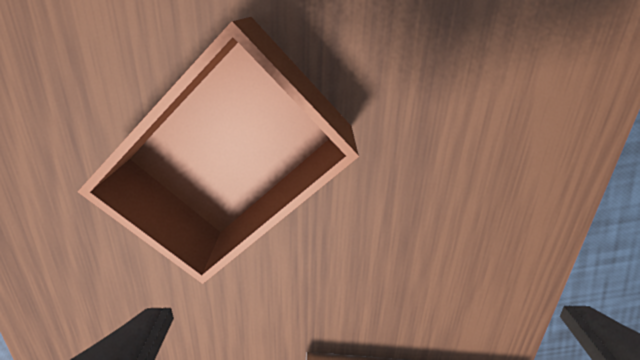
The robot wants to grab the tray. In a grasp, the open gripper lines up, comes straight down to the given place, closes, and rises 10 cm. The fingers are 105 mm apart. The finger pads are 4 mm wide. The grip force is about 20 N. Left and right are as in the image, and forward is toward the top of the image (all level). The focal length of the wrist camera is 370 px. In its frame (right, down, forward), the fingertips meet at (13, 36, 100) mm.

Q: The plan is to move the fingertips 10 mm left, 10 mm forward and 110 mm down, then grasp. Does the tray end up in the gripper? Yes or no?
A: Yes

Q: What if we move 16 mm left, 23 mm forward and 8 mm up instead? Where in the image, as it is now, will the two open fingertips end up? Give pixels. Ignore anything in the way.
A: (71, 260) and (536, 258)

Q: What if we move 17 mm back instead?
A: (183, 355) and (543, 354)
